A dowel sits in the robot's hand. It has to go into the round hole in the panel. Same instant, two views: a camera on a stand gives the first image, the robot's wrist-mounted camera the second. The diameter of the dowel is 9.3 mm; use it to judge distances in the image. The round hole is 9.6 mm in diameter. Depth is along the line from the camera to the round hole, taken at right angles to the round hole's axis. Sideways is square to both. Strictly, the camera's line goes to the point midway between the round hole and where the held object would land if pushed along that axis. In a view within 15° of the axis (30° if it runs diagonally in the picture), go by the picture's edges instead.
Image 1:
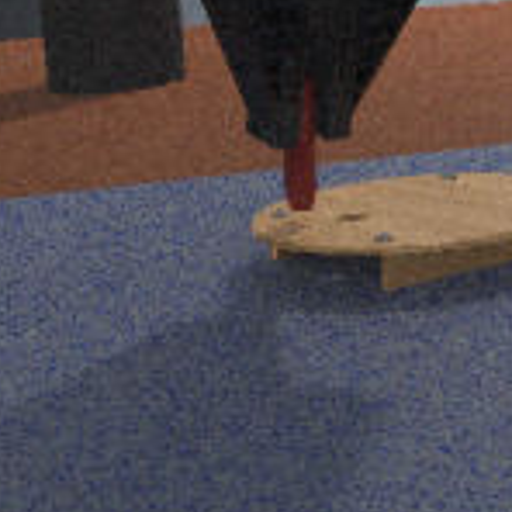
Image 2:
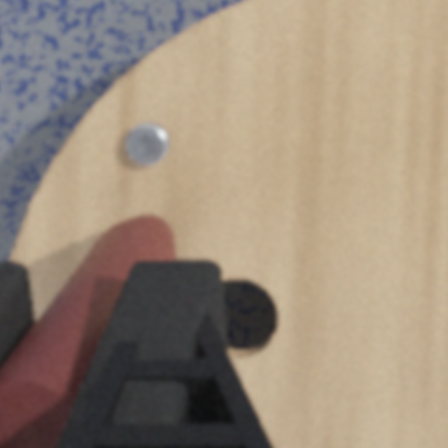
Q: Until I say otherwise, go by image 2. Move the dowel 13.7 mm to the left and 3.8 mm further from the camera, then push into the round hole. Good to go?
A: No. That move goes the wrong way. Swing the dowel's tail end 2.8° to the left, pivoting on its tip. Shift the dowel 13.7 mm to the right and 3.8 mm further from the camera. Then push it straight in.
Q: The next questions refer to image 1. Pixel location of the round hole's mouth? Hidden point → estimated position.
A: (351, 217)
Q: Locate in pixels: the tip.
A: (301, 209)
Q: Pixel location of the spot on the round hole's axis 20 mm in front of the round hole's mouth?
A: (345, 147)
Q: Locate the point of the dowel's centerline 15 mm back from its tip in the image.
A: (299, 157)
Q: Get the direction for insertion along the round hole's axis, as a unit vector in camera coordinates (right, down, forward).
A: [0.08, 0.99, 0.10]
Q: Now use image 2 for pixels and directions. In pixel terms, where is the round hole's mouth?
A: (238, 318)
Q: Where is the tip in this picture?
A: (147, 240)
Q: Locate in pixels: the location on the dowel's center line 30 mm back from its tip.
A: (55, 386)
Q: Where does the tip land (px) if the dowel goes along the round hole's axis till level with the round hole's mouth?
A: (155, 230)
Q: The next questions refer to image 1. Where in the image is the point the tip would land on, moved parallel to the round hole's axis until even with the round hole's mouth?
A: (302, 219)
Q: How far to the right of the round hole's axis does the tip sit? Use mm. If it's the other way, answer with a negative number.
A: -13.8
